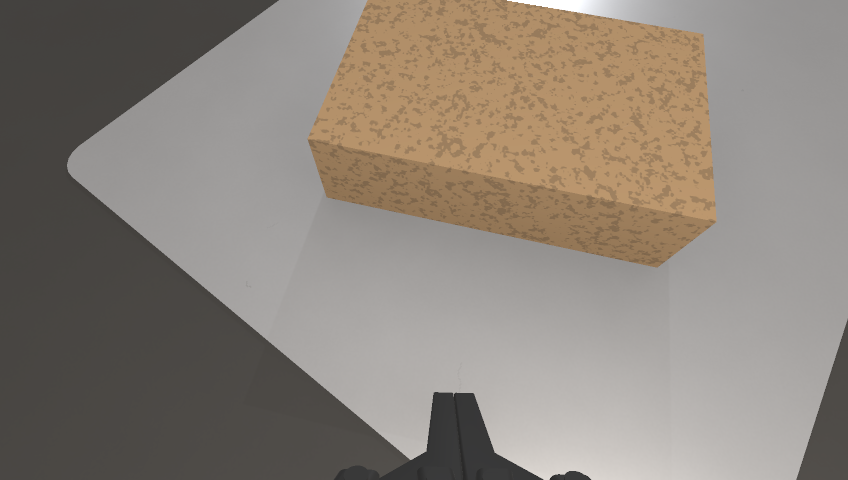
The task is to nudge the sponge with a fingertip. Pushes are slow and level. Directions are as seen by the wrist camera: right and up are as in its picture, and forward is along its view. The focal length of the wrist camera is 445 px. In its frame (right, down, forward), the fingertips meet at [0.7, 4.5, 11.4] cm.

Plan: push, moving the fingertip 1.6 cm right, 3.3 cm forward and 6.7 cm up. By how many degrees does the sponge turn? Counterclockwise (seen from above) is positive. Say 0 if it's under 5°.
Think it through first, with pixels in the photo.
The push goes from [452, 413] to [494, 172].
In the photo, it goes mostly up.
The center of mass is at [511, 117]. Projected to the push's height, it's at [505, 137].
The push's line passes through the center of mass.
Pushing up, through the center of mass, slides it with almost no turn.
Answer: 0

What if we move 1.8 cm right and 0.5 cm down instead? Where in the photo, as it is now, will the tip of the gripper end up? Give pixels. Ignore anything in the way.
[521, 432]

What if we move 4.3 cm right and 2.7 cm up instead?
[618, 308]

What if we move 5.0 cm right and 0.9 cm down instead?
[646, 449]
